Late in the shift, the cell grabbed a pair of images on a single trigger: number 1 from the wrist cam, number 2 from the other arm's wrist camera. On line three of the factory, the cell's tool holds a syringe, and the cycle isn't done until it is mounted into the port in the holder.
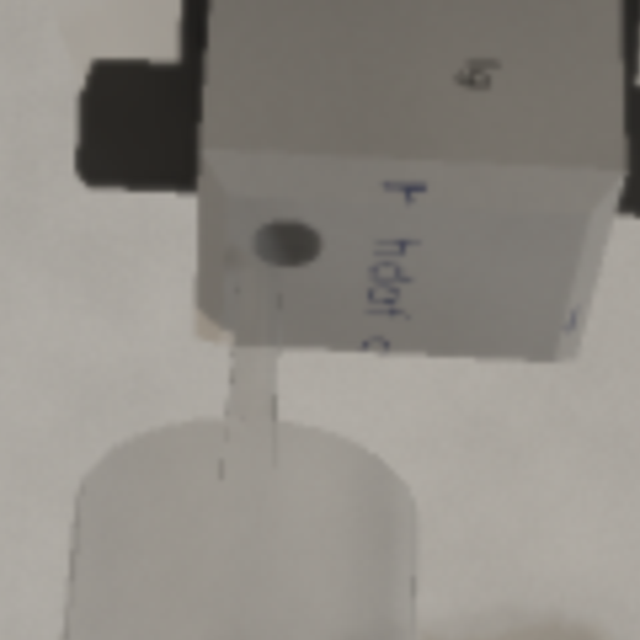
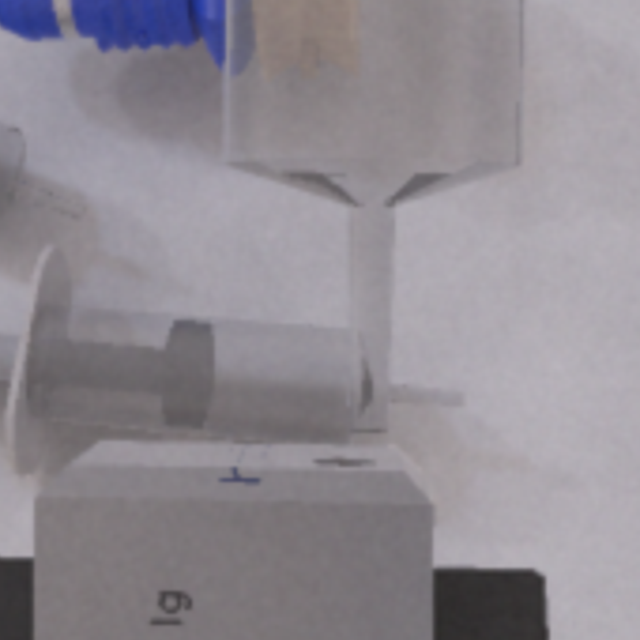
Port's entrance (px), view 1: (287, 244)
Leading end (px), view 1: (259, 278)
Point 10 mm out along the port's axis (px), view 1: (281, 360)
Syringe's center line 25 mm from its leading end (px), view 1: (242, 583)
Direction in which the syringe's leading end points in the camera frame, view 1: [0.06, -0.88, 0.47]
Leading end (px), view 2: (368, 431)
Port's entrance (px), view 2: (344, 462)
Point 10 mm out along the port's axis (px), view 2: (346, 329)
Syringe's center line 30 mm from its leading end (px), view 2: (374, 34)
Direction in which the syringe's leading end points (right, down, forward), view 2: [-0.01, 1.00, 0.03]
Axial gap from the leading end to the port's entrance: 2.3 mm
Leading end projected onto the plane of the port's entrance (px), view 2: (368, 461)
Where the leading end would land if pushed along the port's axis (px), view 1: (260, 252)
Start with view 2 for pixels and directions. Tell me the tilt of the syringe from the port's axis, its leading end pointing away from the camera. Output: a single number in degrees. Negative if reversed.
1
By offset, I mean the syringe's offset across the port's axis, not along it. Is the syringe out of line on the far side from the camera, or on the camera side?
On the far side from the camera, 1.0 mm.
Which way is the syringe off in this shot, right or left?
It's off to the right.
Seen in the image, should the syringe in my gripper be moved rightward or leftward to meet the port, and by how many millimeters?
Leftward, 1.8 mm
